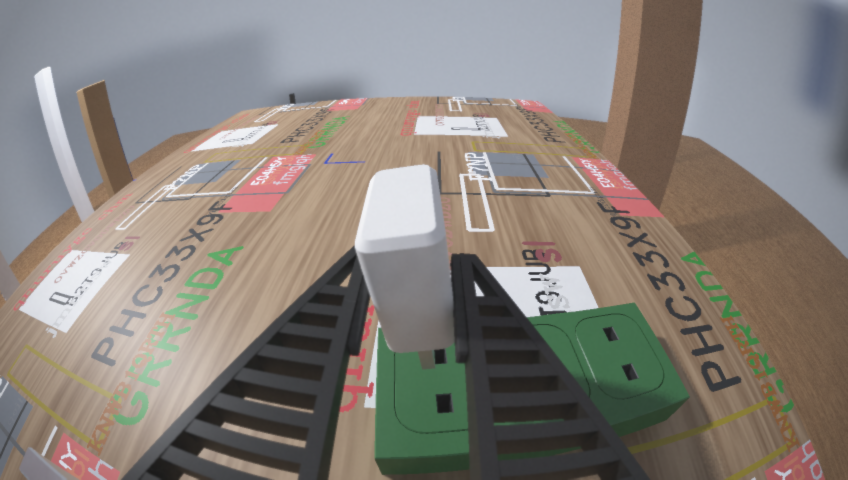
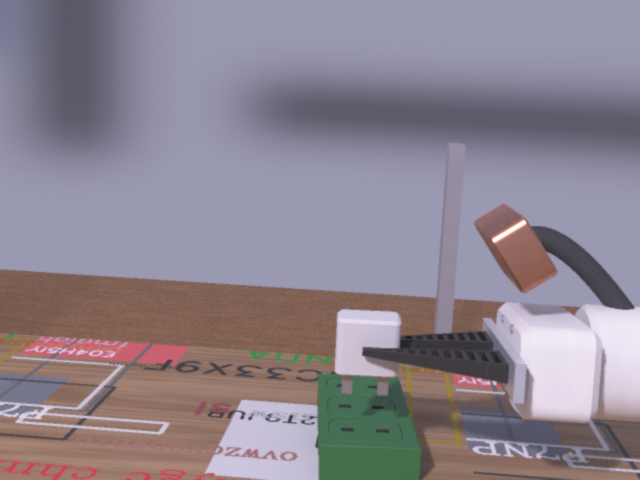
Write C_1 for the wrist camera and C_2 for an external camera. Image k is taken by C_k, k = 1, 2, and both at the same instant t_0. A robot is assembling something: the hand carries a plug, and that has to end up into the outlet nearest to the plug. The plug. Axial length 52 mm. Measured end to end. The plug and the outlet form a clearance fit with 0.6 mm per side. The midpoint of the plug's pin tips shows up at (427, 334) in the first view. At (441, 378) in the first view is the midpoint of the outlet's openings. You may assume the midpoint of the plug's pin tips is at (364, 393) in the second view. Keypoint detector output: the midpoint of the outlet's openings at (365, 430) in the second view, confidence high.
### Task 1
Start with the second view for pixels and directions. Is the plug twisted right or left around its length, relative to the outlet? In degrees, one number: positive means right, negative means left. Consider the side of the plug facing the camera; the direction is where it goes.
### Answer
-2
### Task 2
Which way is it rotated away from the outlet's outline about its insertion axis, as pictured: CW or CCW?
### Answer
CW
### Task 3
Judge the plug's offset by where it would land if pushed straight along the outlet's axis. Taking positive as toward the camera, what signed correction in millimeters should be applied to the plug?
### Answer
-5 mm
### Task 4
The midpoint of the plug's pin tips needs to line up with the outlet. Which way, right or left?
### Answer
Right
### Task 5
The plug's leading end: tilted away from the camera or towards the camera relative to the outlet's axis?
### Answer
Away
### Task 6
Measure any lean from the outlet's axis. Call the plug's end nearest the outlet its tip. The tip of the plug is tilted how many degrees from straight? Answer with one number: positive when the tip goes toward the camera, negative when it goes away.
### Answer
-7°
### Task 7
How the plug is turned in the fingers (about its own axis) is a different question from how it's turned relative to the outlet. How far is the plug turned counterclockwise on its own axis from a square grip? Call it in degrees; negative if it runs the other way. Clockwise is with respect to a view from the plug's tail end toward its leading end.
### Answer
3
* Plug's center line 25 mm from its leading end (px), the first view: (416, 279)
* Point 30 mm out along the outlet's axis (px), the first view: (444, 330)
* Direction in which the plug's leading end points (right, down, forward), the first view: [0.13, 0.81, 0.57]
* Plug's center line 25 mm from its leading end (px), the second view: (366, 356)
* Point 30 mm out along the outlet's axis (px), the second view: (367, 384)
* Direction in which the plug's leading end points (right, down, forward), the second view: [-0.04, 0.96, 0.29]
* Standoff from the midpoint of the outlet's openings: 26 mm
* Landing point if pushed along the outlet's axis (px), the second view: (362, 433)
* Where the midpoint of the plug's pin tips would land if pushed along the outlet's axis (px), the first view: (427, 374)
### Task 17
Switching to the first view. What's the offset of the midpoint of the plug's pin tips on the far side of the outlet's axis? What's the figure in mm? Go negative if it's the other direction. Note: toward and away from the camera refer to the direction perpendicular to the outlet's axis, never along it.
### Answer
2
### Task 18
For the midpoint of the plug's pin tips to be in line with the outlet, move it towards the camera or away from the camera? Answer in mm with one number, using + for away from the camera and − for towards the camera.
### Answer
-2
